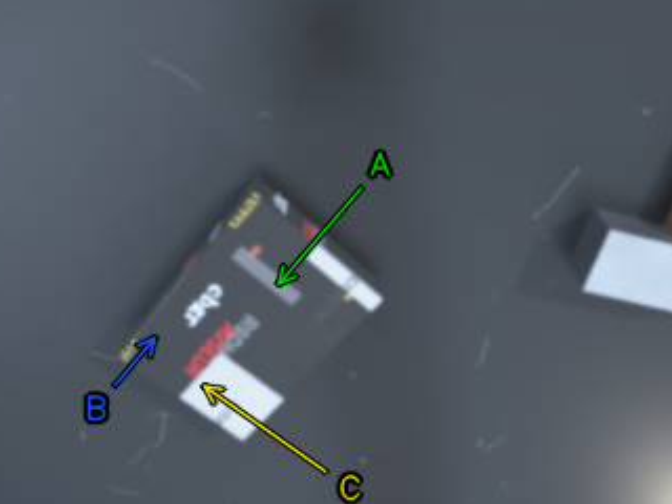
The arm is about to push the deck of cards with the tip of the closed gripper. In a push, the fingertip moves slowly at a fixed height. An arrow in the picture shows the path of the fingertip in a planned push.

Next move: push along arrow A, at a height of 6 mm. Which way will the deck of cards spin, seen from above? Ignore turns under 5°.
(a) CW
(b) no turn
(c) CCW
b
